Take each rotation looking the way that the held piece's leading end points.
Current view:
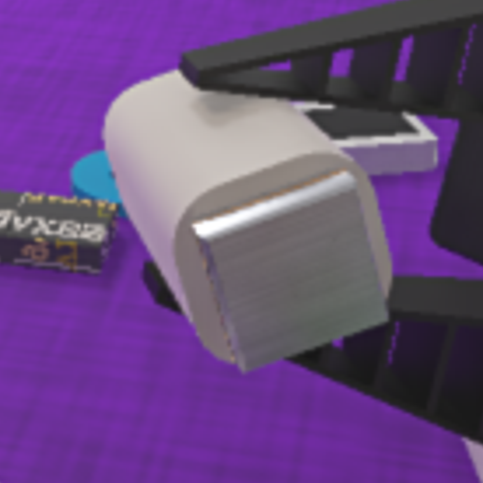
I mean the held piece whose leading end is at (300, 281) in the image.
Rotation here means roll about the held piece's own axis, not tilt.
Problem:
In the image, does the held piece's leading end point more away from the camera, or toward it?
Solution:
toward
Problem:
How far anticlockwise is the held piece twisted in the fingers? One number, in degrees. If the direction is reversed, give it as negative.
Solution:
-26
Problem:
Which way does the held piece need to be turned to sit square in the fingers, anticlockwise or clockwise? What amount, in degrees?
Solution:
26 degrees anticlockwise
